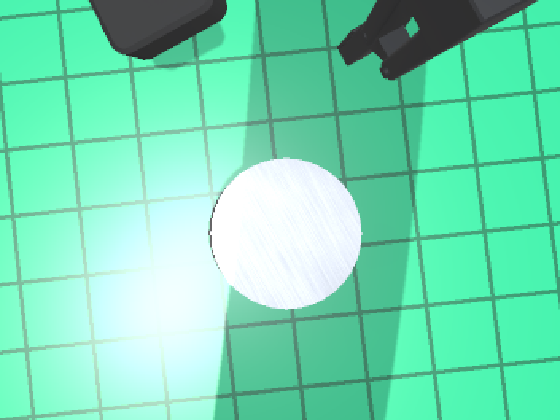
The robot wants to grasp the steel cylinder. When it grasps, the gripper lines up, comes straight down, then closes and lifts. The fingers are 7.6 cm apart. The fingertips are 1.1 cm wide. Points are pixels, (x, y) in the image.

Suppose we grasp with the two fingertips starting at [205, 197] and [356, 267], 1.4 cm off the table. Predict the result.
It's held firmly, and lifts cleanly.
